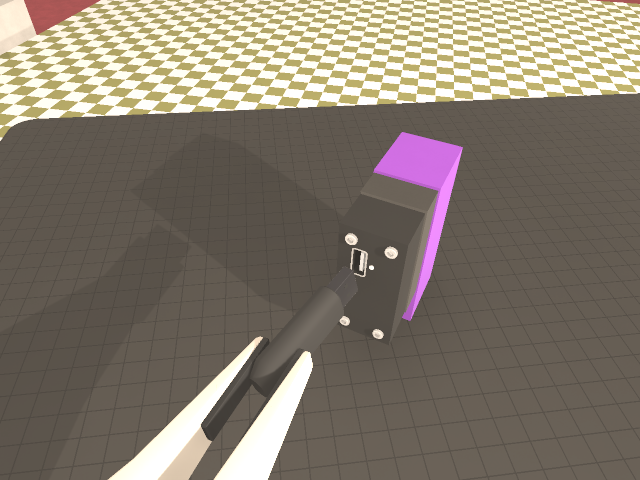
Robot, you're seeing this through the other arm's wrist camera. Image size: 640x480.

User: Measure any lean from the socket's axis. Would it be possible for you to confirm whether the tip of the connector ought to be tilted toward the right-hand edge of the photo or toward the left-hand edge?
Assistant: It ought to be tilted toward the left-hand edge.

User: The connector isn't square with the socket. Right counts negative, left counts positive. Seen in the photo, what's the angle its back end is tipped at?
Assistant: 8°

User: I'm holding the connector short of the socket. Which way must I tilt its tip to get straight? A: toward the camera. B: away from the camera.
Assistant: B

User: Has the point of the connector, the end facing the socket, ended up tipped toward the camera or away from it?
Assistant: Toward the camera

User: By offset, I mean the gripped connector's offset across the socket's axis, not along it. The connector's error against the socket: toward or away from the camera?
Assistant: Away

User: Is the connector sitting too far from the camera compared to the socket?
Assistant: Yes

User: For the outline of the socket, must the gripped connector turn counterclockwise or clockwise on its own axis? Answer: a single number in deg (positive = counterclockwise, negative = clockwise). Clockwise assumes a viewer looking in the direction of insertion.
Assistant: -10

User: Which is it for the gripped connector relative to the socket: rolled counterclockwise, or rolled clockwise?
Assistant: Counterclockwise

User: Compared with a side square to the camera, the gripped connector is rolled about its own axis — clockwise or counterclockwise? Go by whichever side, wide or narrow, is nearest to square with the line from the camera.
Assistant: Counterclockwise

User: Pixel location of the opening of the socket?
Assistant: [358, 262]

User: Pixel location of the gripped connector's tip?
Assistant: [351, 278]

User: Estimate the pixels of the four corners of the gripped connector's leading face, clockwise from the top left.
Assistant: [344, 265], [353, 270], [358, 290], [349, 285]

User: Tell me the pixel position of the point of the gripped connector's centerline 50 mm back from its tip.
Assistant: [264, 380]

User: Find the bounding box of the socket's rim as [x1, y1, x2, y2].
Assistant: [351, 248, 366, 276]

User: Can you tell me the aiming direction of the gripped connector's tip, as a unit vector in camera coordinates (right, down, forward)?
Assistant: [0.61, -0.65, 0.46]

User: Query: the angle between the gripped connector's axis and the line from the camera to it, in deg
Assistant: 64°

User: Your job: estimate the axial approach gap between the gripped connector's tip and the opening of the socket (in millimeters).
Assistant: 6.9 mm

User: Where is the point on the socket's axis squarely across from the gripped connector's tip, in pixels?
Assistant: [351, 274]

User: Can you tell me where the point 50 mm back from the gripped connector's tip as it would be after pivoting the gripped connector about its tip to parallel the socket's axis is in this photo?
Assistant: [287, 382]
